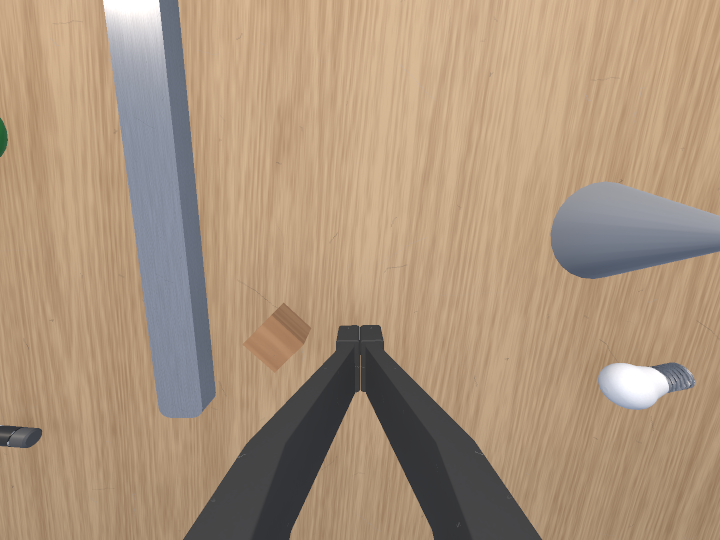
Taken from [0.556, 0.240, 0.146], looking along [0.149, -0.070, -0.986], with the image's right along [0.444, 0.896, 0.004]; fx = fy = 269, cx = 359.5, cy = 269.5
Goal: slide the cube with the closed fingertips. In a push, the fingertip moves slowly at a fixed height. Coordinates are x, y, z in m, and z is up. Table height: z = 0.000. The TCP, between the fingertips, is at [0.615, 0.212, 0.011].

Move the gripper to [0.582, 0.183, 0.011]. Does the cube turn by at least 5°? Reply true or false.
true
